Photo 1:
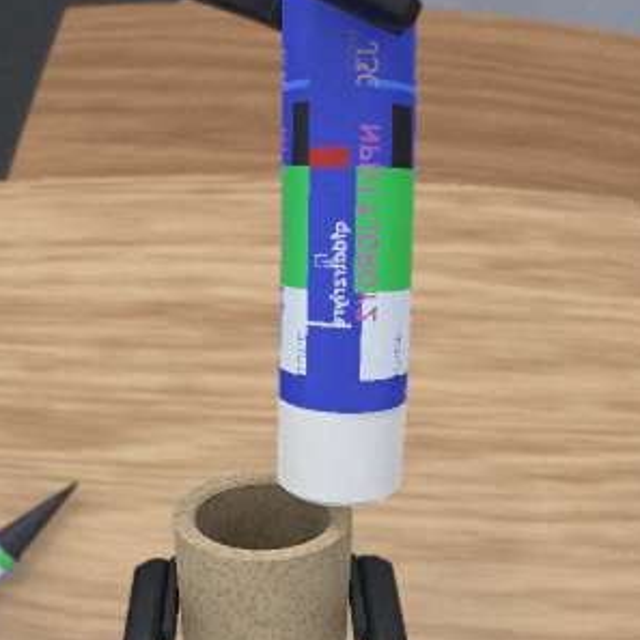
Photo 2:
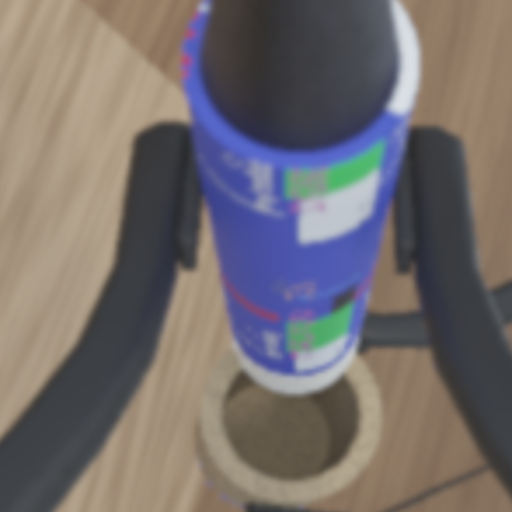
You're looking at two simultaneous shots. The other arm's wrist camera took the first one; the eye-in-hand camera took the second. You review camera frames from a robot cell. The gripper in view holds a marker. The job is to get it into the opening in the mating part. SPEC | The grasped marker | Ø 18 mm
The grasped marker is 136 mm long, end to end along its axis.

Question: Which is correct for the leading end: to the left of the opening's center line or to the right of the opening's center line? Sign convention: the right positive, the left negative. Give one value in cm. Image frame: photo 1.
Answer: 1.12
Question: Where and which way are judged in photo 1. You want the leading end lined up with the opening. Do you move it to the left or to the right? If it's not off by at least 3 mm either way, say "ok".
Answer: left
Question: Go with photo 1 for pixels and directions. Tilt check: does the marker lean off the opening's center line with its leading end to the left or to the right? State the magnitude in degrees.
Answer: 1° left
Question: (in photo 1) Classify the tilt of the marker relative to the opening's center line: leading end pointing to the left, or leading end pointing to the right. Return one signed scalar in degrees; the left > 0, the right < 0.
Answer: 1
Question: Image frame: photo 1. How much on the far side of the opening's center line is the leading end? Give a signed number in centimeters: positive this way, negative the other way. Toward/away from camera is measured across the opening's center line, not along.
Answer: 0.19
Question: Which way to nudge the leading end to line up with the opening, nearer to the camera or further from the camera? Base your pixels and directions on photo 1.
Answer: nearer
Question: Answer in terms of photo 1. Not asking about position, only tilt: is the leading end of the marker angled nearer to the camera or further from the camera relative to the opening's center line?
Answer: nearer
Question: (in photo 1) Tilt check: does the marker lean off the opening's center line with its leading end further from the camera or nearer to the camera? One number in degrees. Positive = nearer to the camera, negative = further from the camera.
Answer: 6
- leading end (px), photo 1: (338, 484)
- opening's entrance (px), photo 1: (262, 511)
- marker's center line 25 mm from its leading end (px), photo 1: (345, 315)
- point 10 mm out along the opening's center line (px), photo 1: (261, 450)
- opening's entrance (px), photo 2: (291, 413)
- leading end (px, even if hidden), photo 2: (294, 334)
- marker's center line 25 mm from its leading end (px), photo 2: (295, 291)
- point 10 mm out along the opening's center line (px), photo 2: (298, 405)
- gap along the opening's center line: 0.36 cm
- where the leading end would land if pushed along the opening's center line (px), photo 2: (292, 339)
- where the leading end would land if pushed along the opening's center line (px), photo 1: (338, 506)
